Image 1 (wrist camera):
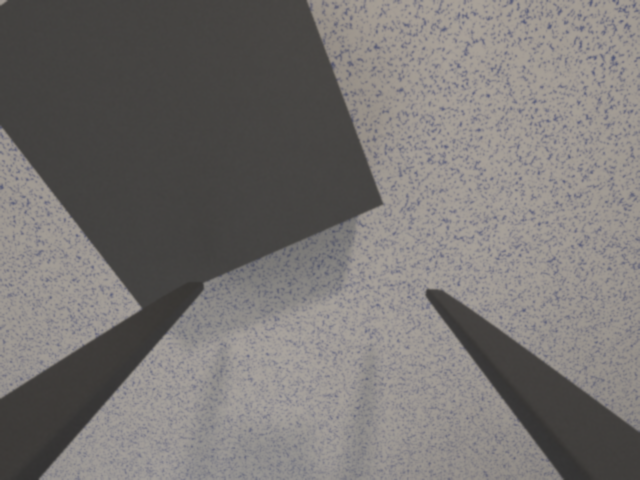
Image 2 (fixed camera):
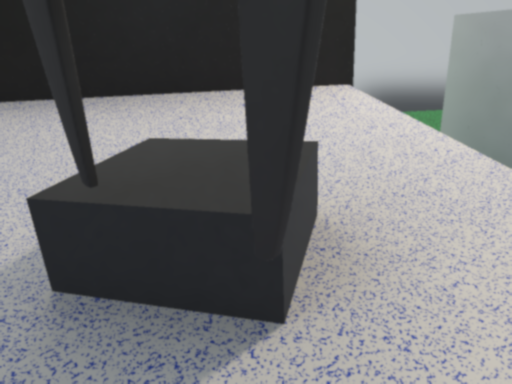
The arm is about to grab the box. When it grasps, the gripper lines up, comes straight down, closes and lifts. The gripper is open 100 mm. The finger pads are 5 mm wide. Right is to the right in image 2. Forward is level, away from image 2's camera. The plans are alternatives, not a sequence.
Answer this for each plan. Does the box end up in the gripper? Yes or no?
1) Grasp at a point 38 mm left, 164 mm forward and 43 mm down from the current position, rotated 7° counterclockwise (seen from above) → No
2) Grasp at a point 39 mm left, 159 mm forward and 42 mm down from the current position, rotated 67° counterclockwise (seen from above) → No
